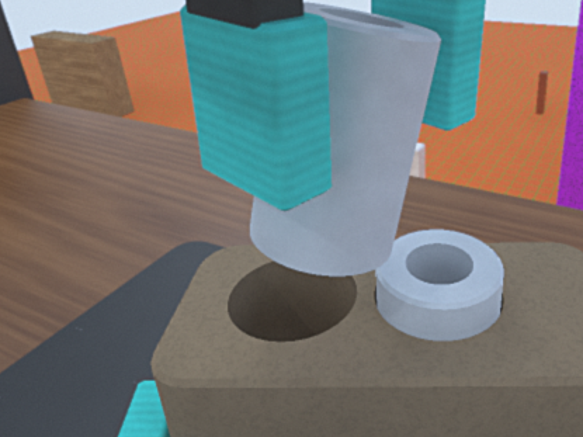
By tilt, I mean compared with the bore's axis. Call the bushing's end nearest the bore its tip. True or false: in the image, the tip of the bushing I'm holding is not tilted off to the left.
False
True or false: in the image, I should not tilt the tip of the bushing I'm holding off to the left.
True
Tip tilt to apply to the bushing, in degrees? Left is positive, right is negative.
-13°
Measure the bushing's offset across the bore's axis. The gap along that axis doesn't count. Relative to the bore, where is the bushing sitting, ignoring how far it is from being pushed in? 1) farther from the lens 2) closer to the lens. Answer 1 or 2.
2
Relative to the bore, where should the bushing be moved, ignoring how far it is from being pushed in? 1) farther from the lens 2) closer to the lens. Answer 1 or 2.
1
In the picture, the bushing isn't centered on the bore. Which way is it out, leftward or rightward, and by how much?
Rightward, 4.6 mm
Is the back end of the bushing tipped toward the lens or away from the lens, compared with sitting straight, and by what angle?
Away from the lens, 4°
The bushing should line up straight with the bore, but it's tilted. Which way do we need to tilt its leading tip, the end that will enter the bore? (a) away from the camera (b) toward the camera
a
